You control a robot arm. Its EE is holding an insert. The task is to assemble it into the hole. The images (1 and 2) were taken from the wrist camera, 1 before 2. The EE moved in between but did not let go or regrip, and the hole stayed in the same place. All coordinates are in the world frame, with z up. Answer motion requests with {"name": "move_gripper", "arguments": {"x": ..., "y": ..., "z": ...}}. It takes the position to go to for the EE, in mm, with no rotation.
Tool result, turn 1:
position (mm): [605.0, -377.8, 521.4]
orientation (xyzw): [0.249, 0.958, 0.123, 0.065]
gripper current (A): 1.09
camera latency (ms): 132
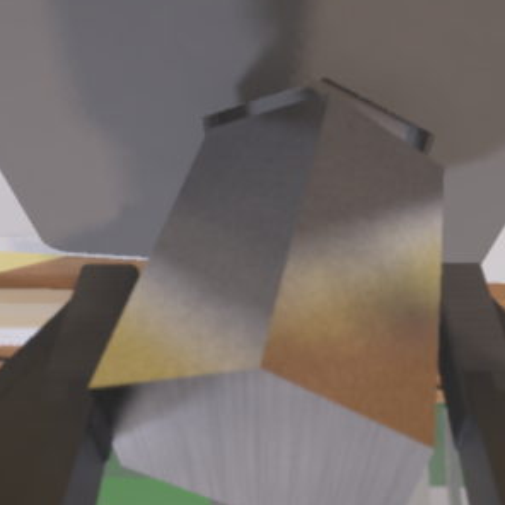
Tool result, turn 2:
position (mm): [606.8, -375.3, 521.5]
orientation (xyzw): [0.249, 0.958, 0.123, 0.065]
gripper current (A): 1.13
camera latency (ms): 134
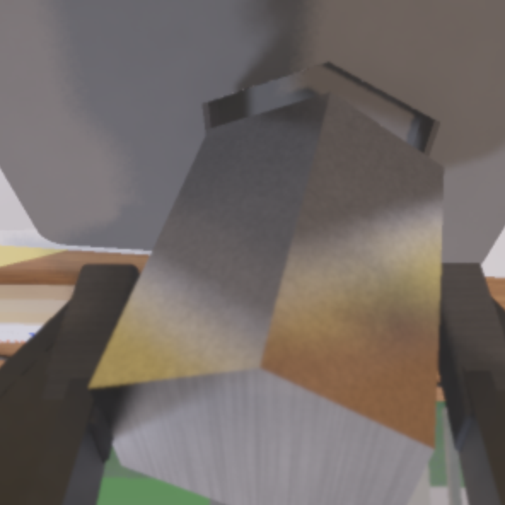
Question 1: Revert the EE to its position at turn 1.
{"name": "move_gripper", "arguments": {"x": 605.0, "y": -377.8, "z": 521.4}}
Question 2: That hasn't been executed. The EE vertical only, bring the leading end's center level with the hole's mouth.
{"name": "move_gripper", "arguments": {"x": 606.8, "y": -375.3, "z": 512.3}}
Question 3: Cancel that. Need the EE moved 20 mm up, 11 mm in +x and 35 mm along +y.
{"name": "move_gripper", "arguments": {"x": 617.8, "y": -340.3, "z": 541.5}}
